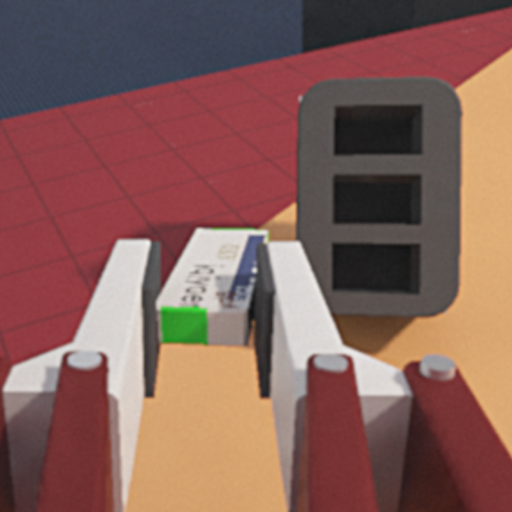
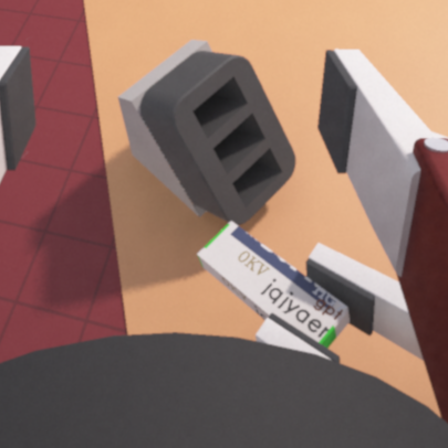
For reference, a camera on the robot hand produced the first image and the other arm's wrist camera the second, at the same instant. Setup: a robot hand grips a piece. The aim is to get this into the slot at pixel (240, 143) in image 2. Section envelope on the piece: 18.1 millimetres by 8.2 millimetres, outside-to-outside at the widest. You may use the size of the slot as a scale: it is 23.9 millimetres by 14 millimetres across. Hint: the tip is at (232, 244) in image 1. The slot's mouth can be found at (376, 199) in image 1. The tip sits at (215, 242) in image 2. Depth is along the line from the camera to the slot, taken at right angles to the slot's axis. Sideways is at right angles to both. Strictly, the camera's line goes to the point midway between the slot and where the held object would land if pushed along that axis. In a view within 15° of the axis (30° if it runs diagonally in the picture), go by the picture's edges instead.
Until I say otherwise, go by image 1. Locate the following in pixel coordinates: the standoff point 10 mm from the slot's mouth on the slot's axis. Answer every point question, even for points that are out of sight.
(379, 196)

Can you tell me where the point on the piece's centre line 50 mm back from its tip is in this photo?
(202, 321)

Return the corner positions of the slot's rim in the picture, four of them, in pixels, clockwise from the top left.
(333, 173), (422, 173), (421, 225), (332, 224)

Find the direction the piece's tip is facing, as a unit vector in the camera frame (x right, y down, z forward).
[0.15, -0.31, 0.94]

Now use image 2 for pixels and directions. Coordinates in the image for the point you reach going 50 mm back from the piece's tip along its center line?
(325, 330)

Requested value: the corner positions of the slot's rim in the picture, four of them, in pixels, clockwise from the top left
(212, 148), (252, 112), (265, 138), (227, 174)

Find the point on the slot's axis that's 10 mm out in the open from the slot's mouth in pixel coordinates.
(255, 148)

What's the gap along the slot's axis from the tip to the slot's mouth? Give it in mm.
17.6 mm

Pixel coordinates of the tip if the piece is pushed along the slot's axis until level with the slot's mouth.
(189, 227)

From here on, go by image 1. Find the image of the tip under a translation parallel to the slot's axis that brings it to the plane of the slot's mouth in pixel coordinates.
(240, 245)

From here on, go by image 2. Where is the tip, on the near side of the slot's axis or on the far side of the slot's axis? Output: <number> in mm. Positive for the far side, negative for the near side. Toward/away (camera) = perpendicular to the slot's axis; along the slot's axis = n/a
-7.5

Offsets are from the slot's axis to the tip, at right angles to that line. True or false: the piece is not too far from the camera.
True

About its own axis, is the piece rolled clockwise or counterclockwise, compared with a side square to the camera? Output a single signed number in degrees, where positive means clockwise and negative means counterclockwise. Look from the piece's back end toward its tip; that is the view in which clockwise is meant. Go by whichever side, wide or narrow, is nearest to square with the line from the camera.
+18

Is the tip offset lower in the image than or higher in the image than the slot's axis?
Lower

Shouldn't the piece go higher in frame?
Yes

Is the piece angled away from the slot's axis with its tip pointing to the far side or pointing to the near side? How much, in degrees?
Near side, 16°

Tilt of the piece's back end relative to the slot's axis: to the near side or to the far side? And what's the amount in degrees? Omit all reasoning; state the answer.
Far side, 16°

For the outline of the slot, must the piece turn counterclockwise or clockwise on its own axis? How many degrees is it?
0°

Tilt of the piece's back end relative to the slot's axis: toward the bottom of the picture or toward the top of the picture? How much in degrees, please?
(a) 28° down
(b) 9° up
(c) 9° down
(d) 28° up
c

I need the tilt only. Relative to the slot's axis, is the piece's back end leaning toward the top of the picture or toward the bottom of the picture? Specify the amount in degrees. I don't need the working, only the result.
Down, 9°

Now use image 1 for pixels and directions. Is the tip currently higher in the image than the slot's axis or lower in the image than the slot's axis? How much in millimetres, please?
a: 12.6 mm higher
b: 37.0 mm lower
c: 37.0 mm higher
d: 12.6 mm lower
d

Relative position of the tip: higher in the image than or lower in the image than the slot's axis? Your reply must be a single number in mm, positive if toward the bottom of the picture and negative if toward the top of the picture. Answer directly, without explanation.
+12.6
